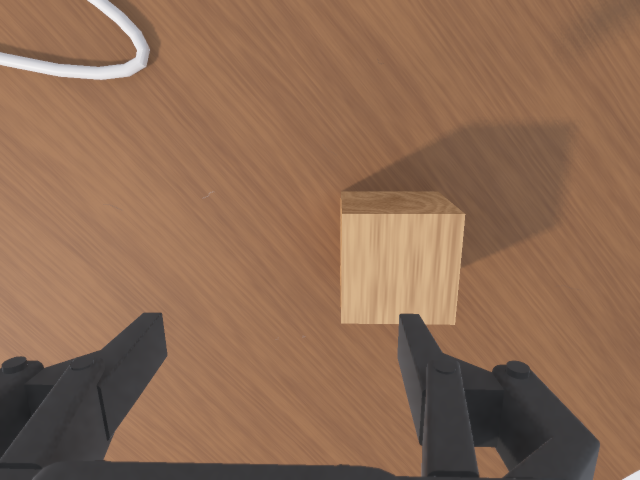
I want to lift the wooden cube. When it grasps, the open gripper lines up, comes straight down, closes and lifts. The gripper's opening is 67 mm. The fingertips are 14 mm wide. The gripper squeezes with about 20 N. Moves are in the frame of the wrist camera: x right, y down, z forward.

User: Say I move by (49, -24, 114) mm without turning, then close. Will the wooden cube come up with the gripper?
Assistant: Yes.
